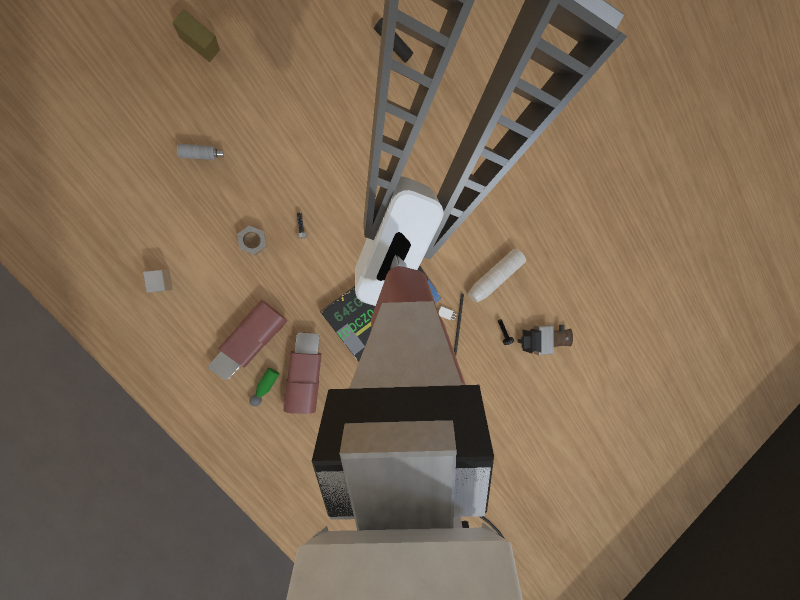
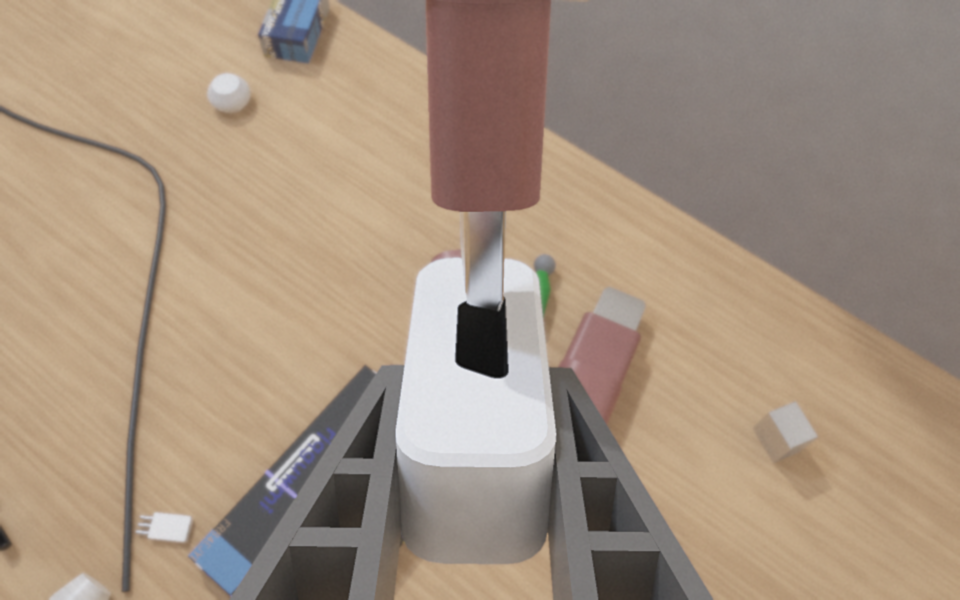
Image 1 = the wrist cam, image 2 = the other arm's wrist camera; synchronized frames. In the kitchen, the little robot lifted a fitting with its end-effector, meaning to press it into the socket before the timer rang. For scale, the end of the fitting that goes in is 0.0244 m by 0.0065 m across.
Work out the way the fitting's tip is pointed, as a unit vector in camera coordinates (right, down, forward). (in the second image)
[-0.01, 0.84, 0.54]
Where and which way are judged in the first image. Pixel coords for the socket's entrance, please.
(394,259)
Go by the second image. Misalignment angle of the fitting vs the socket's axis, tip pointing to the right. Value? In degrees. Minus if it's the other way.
0
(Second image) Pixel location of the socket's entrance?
(481,332)
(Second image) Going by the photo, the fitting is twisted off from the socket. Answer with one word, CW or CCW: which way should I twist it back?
CW
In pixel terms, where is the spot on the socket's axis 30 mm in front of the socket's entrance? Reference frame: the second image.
(484,183)
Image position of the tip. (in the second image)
(479,280)
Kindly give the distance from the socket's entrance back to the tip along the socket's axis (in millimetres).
8.5
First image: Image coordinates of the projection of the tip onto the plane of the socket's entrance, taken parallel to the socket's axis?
(391,267)
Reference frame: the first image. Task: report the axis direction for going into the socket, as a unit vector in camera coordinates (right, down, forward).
[-0.13, -0.55, 0.83]
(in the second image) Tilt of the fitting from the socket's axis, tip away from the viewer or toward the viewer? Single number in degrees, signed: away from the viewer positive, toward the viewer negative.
0
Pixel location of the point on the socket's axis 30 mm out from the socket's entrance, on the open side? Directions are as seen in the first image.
(401,291)
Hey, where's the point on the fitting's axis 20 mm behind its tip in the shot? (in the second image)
(481,179)
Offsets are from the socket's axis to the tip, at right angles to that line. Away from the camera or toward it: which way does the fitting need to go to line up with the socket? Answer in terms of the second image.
toward
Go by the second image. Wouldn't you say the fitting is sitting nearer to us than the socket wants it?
No
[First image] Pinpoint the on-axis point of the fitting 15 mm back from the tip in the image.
(396,292)
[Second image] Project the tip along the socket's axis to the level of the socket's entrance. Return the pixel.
(479,318)
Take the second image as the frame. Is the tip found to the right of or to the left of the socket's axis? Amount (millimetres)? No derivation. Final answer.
0.5 mm left
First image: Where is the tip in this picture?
(393,276)
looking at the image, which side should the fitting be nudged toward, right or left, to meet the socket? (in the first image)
right
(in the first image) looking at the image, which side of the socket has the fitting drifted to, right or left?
left
